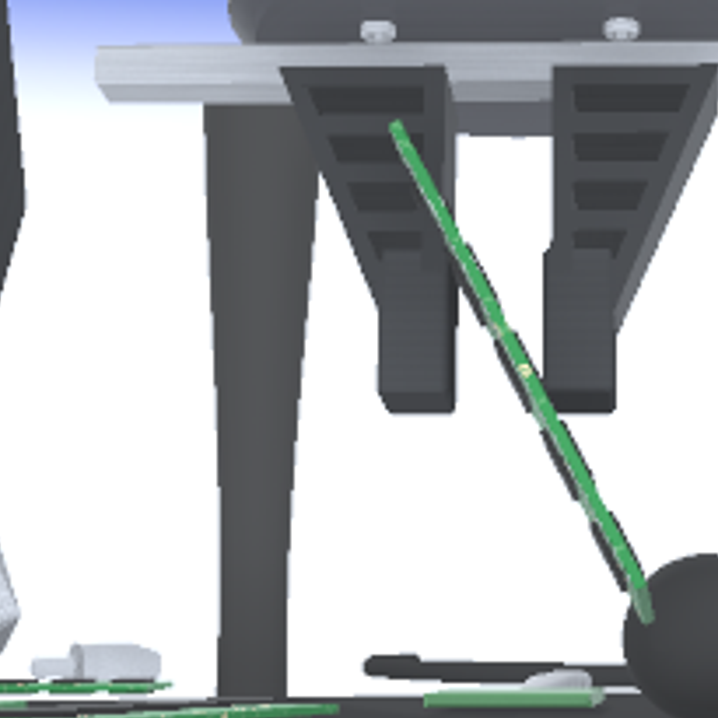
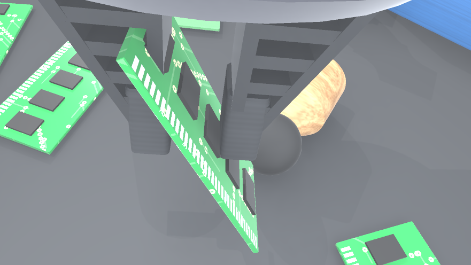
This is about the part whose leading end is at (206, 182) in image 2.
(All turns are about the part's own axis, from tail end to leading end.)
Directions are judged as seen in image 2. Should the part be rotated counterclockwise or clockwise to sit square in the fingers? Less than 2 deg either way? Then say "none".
Clockwise
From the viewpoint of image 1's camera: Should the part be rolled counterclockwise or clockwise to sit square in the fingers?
Clockwise
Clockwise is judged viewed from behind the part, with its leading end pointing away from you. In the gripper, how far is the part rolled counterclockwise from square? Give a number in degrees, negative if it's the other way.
-28
